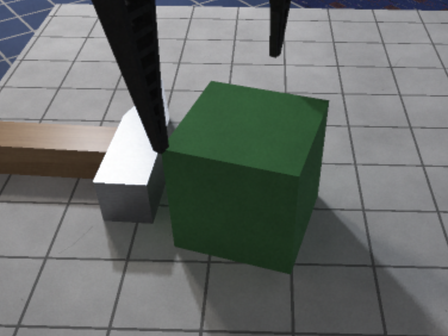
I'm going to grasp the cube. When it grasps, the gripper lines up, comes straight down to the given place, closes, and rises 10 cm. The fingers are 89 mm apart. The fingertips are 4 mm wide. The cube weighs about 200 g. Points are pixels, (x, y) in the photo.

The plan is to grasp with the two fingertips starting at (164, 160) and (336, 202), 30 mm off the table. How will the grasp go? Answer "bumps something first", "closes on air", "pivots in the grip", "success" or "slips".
success
